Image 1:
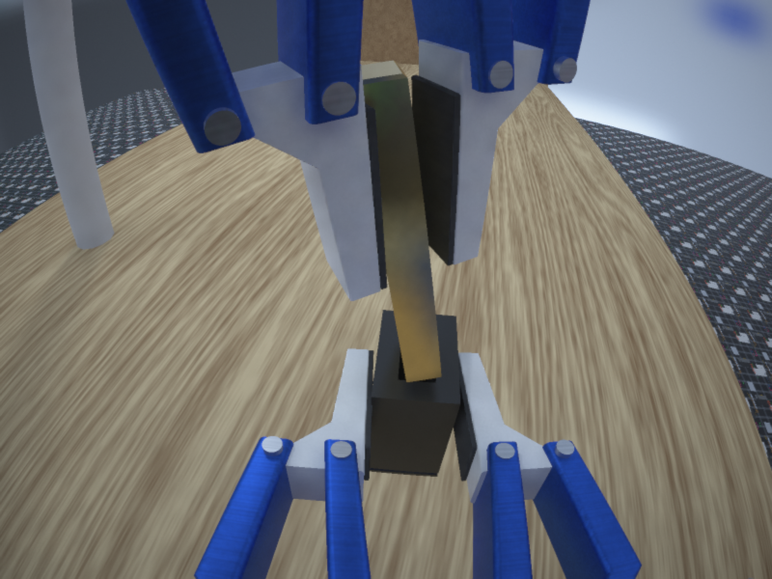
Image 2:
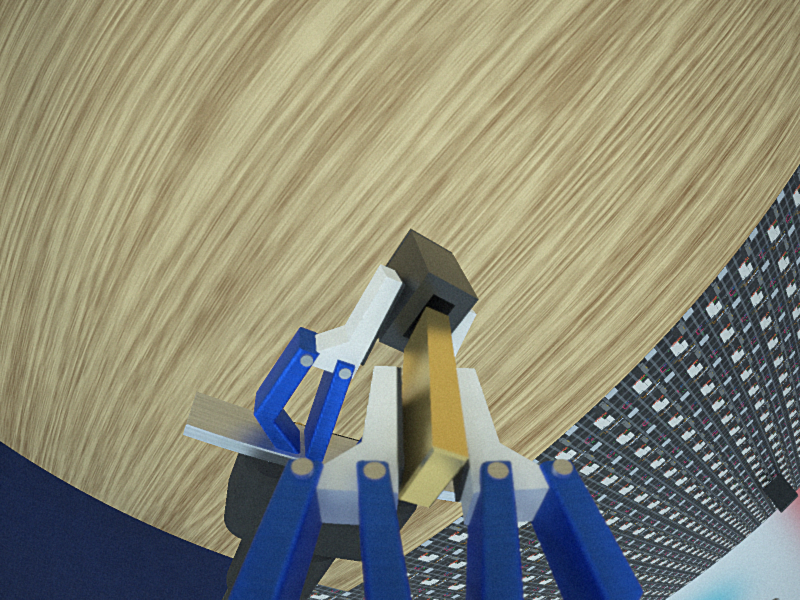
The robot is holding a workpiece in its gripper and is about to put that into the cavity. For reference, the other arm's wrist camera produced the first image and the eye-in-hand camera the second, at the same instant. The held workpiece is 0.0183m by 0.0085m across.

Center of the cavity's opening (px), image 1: [418, 352]
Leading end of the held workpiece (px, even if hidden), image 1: [419, 353]
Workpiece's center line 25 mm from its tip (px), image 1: [408, 276]
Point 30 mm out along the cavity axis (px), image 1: [430, 260]
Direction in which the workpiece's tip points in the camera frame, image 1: [0.15, 0.77, 0.61]
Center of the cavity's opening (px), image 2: [428, 320]
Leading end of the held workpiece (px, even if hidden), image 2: [425, 332]
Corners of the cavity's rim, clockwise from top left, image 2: [433, 293], [455, 305], [424, 346], [402, 335]
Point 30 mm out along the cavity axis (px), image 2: [447, 375]
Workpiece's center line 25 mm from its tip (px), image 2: [427, 371]
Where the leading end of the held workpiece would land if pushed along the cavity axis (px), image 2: [424, 327]
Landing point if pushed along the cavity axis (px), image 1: [418, 361]

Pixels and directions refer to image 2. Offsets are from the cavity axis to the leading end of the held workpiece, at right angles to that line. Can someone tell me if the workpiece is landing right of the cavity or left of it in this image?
It's landing left of it.

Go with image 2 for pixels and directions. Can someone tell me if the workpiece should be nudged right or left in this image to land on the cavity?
It should be nudged right.

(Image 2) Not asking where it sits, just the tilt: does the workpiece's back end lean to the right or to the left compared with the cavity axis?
Left

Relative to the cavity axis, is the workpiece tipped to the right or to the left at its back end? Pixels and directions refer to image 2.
Left

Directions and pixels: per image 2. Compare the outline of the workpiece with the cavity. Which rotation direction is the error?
Counterclockwise

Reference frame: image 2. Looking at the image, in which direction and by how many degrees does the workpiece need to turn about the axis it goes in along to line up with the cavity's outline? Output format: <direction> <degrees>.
clockwise 8.6

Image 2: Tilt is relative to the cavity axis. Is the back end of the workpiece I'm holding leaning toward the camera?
Yes.

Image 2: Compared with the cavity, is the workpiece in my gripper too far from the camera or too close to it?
It's too far from the camera.

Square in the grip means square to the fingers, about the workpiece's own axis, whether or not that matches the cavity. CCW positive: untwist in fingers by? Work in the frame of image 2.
+21.1°

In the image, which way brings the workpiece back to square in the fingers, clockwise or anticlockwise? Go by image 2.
anticlockwise
